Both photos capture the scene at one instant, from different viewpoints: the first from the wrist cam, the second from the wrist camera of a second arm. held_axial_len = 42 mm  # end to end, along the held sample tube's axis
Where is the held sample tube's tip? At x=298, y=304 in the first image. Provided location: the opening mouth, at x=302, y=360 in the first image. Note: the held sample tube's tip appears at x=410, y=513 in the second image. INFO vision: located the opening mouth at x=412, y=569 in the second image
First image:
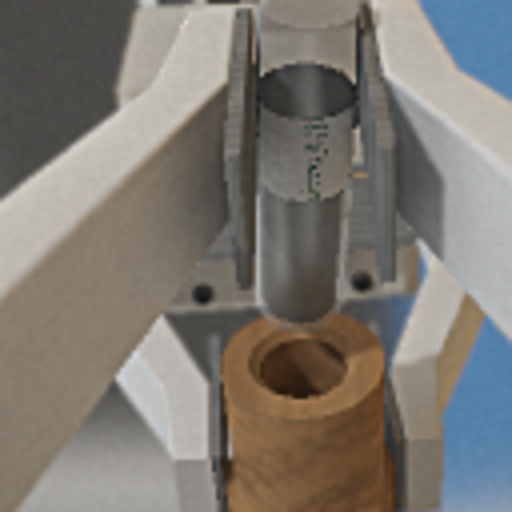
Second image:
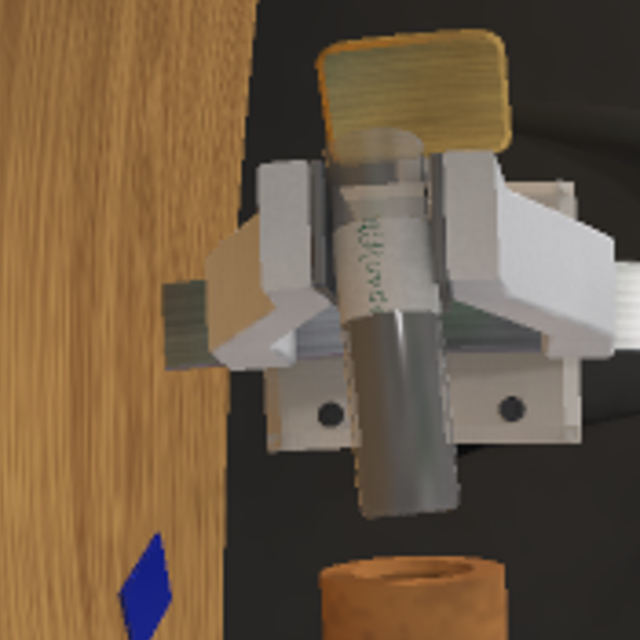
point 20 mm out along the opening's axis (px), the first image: x=295, y=228
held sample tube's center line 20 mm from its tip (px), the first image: x=303, y=176
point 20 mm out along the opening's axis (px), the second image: x=406, y=387
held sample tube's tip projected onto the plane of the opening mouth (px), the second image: x=412, y=573
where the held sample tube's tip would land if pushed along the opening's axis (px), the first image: x=301, y=344
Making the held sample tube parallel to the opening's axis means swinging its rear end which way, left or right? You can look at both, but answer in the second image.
right
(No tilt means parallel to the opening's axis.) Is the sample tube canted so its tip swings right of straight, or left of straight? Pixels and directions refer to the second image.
Right
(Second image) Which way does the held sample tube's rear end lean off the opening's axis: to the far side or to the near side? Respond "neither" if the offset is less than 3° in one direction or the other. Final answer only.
far side
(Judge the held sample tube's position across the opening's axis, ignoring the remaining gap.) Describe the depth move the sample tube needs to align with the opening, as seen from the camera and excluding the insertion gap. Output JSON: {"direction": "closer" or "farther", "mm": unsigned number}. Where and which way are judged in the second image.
{"direction": "farther", "mm": 3.0}
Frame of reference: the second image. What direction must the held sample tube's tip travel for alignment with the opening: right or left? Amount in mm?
0.0 mm
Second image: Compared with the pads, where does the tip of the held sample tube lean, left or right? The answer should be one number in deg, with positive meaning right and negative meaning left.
4
